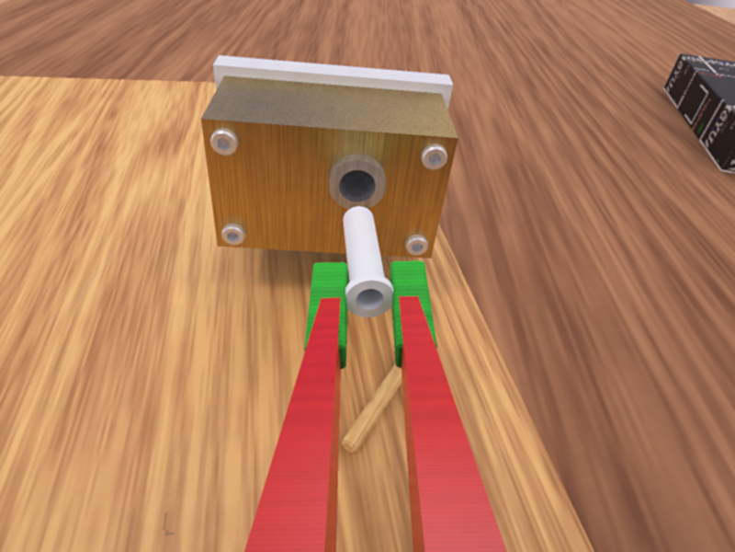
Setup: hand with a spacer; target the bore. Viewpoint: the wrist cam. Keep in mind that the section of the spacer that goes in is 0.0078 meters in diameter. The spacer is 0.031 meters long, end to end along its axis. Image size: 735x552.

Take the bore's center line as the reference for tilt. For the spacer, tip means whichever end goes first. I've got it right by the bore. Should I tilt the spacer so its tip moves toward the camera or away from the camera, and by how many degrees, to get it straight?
Tip toward the camera, 2°
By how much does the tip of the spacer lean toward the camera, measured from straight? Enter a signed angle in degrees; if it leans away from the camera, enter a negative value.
-2°
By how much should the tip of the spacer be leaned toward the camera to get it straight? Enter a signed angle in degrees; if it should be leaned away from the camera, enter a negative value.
2°
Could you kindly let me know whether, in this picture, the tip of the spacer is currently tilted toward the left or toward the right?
The tip is tilted toward the left.
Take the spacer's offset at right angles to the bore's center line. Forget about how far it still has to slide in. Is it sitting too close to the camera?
No
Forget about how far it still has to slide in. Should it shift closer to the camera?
Yes
